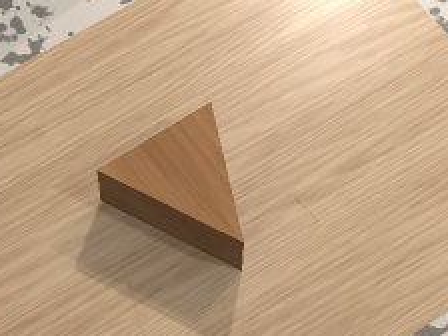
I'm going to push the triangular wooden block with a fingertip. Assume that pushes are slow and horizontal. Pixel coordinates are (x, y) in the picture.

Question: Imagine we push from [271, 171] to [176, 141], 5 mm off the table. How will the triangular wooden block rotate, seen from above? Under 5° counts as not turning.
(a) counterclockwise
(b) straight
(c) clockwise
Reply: a
